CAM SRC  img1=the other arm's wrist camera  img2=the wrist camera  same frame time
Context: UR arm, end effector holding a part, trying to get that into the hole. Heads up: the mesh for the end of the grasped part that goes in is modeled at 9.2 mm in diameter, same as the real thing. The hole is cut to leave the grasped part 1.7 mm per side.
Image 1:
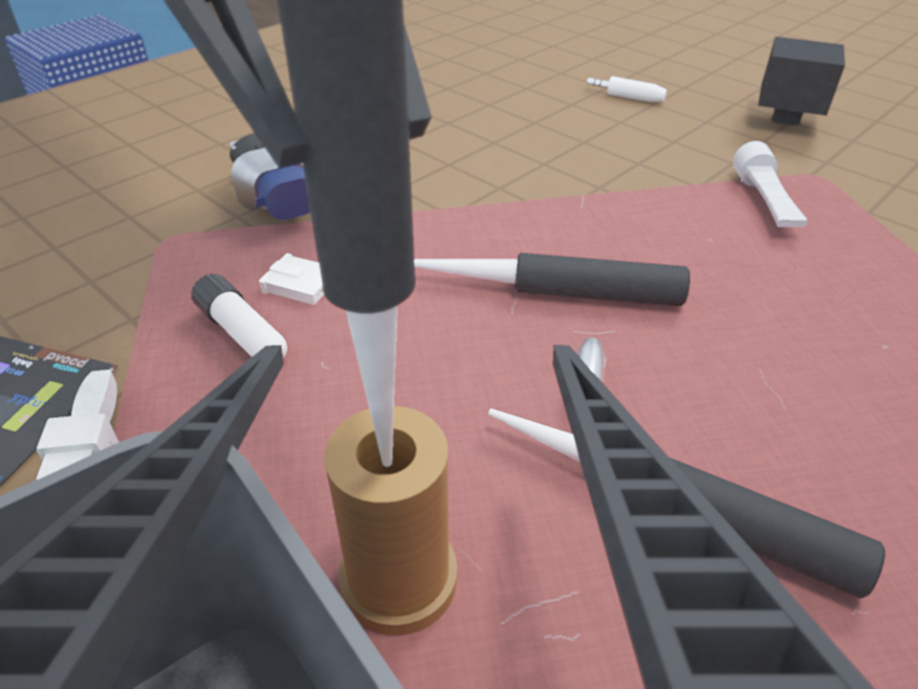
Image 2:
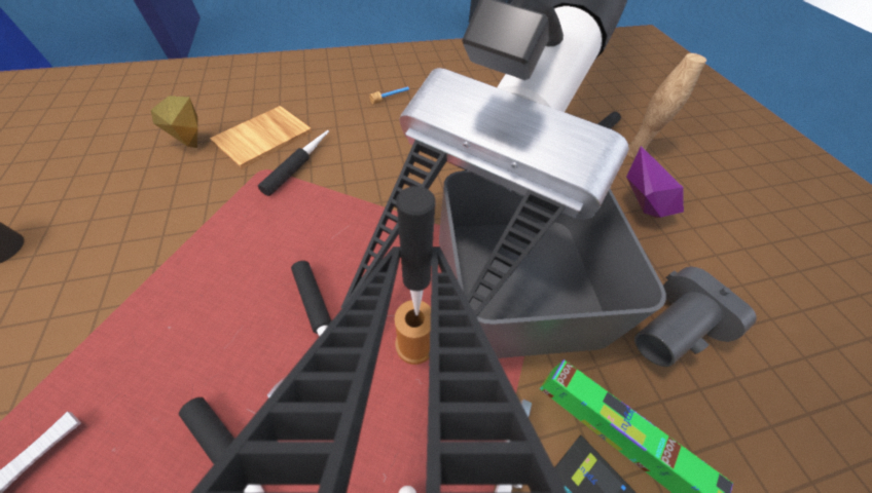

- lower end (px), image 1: [387, 462]
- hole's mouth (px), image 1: [386, 450]
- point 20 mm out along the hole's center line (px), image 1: [379, 382]
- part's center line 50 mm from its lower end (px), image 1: [367, 262]
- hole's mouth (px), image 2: [414, 318]
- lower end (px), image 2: [417, 313]
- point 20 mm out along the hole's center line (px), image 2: [414, 304]
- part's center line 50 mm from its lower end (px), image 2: [416, 274]
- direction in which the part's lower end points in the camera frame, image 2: [-0.04, 0.57, 0.82]
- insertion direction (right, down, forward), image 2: [-0.04, 0.57, 0.82]
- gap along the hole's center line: 0.2 mm
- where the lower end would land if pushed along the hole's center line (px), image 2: [417, 313]
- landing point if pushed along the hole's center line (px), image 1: [387, 463]
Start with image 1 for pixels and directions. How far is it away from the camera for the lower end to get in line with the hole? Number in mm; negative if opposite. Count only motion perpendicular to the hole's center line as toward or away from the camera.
3.3
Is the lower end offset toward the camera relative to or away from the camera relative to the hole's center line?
toward
